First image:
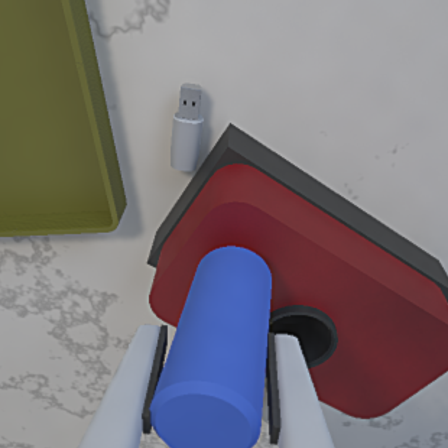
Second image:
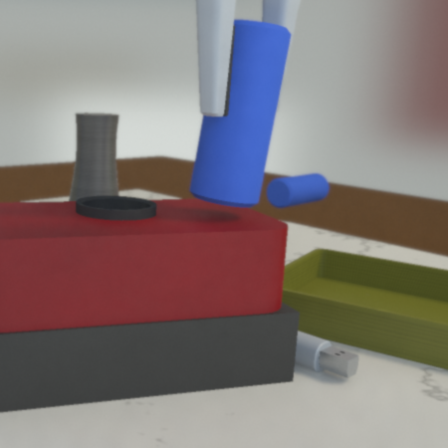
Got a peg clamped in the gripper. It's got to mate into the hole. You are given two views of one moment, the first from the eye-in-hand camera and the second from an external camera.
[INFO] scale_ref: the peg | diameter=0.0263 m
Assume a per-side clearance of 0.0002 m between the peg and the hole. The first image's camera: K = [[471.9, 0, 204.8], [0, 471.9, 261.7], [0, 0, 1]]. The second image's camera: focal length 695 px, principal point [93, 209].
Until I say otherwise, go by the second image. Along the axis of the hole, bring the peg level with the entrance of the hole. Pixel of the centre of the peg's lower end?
[222, 207]
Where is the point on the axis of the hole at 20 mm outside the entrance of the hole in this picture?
[118, 151]
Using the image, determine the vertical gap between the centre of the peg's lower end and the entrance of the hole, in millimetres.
2 mm
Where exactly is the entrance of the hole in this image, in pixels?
[116, 202]
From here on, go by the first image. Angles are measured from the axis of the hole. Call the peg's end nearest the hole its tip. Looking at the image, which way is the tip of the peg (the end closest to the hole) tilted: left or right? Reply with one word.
right
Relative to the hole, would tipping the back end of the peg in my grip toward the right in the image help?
Yes
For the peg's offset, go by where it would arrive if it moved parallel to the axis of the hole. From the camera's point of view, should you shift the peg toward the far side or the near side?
The far side
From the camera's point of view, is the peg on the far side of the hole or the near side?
The near side
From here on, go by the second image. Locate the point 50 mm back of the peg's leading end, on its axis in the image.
[247, 69]
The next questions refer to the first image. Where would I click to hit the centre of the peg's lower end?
[234, 277]
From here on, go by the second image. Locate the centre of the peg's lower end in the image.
[222, 200]
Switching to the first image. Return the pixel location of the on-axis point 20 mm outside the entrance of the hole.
[301, 382]
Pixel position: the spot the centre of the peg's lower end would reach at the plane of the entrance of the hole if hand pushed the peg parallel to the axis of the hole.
[234, 273]
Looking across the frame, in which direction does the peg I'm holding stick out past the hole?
To the left.
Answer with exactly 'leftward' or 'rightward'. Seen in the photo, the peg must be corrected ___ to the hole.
rightward
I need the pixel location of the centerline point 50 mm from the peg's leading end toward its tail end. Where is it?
[213, 379]
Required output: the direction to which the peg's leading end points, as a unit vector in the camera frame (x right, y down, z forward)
[0.16, -0.50, 0.85]
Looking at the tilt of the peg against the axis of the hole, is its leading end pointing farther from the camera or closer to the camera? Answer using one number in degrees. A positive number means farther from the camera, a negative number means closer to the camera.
5.1
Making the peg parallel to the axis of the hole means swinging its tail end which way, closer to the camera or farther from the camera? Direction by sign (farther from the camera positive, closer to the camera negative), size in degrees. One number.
5.1
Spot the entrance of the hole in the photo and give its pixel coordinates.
[296, 342]
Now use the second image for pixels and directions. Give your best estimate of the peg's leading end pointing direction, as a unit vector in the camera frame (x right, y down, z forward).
[-0.15, 0.97, 0.18]
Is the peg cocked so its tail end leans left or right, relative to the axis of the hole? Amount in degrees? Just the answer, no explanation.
right, 6.6°
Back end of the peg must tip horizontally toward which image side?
Left
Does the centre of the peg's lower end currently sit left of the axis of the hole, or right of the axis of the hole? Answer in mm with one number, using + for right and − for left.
41
